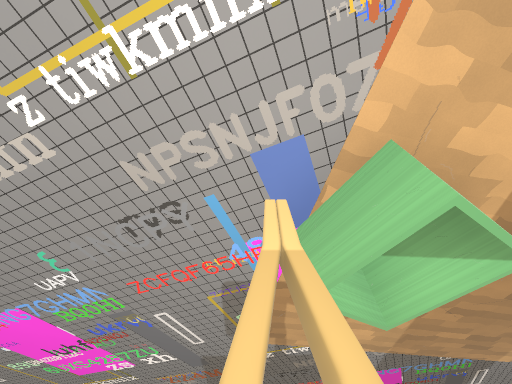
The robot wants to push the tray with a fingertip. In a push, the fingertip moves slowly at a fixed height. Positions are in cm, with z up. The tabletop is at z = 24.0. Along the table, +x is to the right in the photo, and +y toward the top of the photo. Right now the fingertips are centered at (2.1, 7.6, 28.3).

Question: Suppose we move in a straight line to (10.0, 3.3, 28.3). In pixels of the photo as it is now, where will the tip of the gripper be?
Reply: (408, 266)

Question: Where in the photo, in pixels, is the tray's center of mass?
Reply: (384, 238)

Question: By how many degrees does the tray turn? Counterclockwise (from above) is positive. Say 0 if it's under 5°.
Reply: 0

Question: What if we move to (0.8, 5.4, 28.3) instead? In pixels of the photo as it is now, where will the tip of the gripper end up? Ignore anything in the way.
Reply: (246, 243)

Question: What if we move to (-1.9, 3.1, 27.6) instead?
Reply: (202, 260)

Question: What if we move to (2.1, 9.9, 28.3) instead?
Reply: (277, 167)

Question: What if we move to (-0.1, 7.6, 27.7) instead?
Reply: (228, 202)
